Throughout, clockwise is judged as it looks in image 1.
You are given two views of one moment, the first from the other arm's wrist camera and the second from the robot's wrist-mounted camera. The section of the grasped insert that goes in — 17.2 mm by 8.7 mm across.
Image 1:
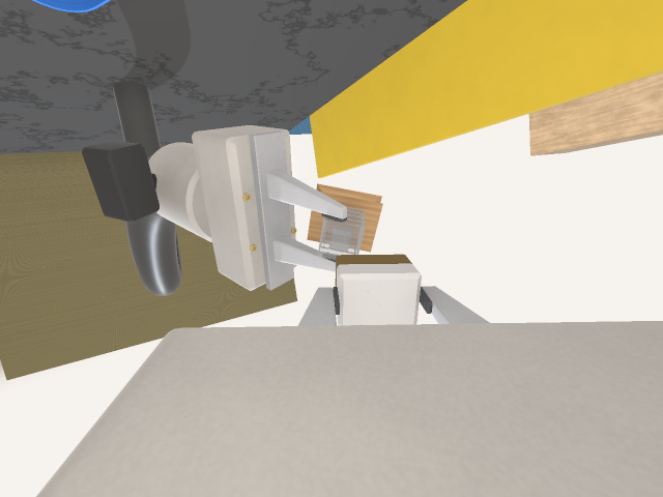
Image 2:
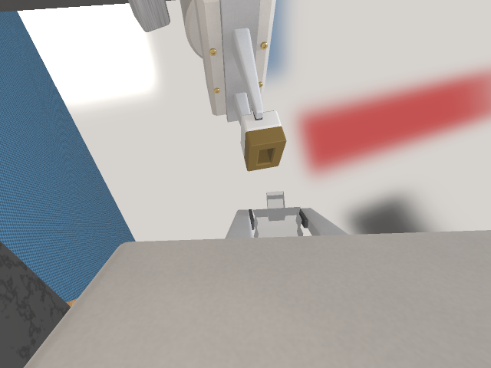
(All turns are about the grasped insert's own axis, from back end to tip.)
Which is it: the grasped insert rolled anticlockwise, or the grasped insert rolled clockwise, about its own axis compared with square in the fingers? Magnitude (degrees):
clockwise, 10°
